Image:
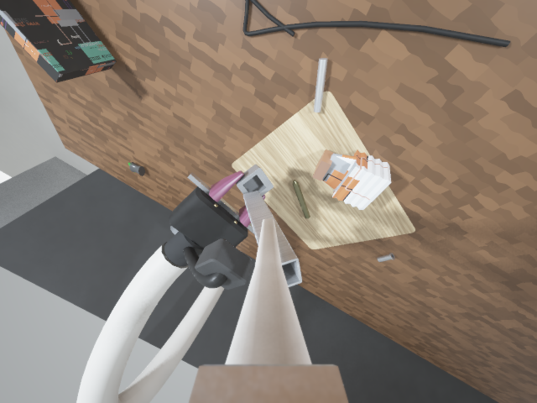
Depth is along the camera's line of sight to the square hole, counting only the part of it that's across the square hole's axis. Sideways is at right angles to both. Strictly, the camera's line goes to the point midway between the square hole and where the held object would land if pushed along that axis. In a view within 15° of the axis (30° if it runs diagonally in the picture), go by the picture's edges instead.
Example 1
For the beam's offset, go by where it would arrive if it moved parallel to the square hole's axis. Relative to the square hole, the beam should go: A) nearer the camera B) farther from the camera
A
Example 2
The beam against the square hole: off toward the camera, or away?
away
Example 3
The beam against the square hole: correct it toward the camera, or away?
toward the camera
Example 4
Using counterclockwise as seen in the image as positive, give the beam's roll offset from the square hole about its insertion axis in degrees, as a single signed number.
-23
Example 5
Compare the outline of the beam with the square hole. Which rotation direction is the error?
Clockwise
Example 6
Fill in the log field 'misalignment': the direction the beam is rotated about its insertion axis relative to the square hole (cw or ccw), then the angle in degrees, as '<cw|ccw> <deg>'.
cw 23
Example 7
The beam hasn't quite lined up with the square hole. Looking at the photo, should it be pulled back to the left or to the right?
It should be pulled back to the right.
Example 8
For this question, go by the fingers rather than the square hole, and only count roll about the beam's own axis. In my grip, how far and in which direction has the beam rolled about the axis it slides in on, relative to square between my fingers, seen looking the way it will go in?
12° counterclockwise
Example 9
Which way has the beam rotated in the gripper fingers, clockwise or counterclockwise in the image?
Counterclockwise
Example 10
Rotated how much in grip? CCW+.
+12°
